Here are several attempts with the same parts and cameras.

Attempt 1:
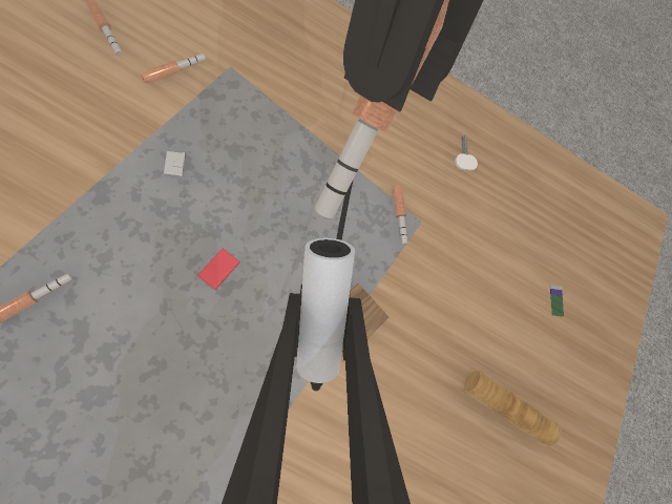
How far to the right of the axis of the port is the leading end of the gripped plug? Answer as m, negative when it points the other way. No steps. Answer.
-0.0032

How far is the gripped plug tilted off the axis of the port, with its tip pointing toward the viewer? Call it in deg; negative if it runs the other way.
1

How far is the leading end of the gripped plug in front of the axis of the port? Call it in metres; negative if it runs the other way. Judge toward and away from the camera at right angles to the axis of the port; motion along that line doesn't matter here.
-0.0028

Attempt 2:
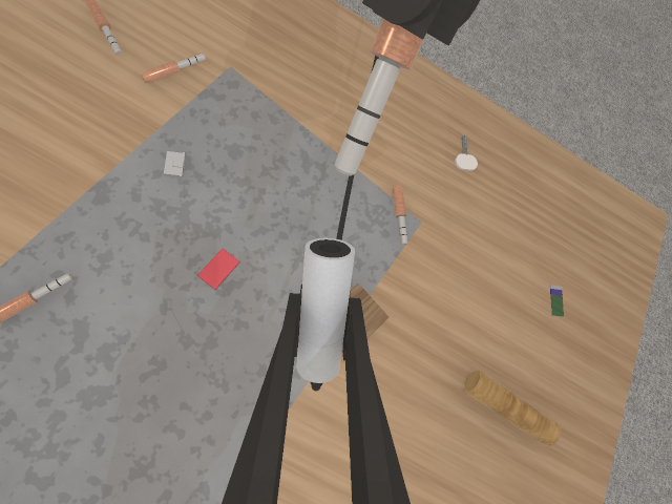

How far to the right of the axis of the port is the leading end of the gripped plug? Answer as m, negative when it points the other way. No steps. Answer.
0.0016

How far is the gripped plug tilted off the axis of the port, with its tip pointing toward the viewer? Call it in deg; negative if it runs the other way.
2

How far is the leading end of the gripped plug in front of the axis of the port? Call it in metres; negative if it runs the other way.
0.0012

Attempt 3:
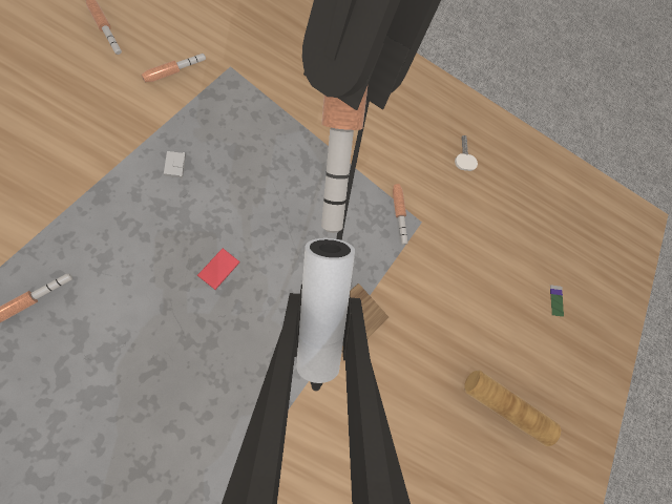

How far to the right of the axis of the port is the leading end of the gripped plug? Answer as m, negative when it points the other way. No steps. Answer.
-0.0001

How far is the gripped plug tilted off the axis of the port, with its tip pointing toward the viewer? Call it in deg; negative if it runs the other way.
0

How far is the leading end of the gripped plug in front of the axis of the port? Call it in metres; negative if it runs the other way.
-0.0001

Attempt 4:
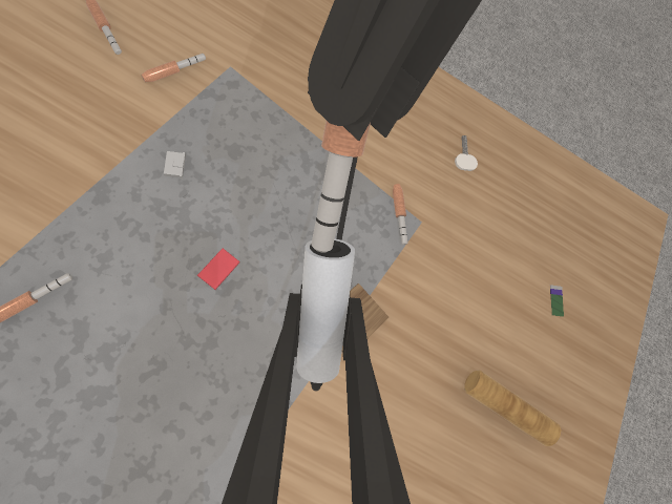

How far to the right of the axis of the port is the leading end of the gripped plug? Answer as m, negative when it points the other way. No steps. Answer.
-0.0027

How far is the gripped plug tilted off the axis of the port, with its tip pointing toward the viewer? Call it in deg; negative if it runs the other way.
-4

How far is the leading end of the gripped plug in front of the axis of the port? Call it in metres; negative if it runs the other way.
0.0036

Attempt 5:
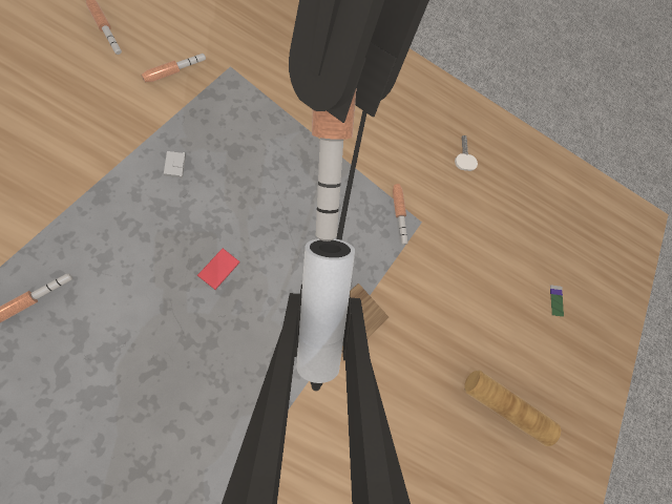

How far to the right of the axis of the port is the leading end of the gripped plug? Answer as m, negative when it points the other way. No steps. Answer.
-0.0015

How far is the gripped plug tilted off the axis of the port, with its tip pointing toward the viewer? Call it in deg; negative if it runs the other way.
0

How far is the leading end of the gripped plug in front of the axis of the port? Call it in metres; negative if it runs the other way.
0.0007

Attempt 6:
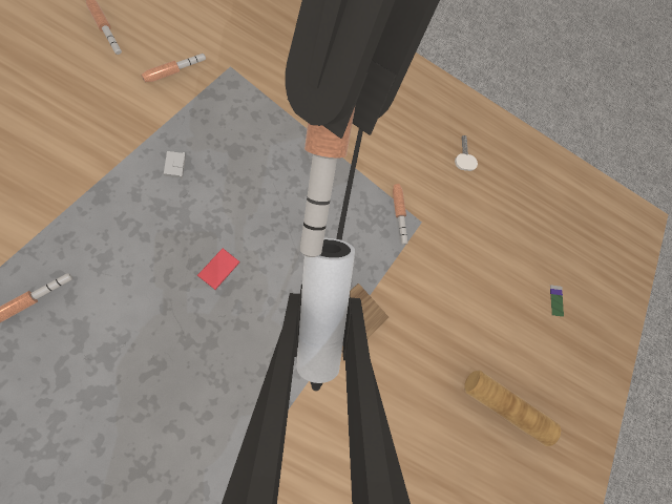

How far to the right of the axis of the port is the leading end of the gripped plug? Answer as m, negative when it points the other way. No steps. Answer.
-0.0057

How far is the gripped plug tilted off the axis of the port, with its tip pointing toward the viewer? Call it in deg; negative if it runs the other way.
-1

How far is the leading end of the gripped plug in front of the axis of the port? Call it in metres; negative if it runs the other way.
0.0056

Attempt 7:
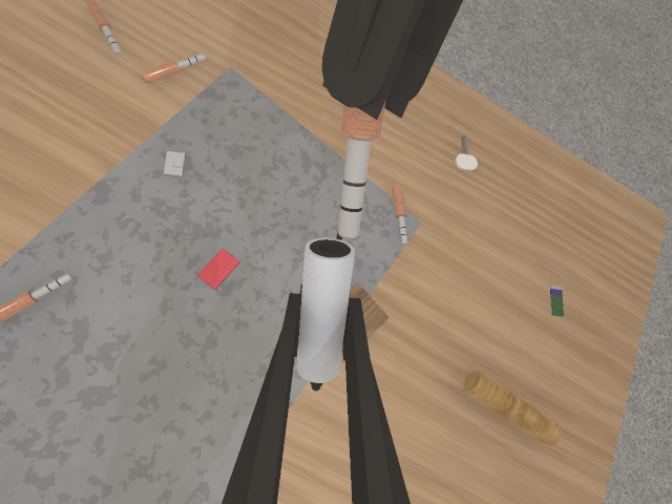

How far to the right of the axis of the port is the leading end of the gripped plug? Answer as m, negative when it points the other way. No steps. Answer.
0.0050

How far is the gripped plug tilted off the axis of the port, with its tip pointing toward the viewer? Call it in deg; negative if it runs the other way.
0

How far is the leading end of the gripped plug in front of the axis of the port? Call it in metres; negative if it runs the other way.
-0.0010
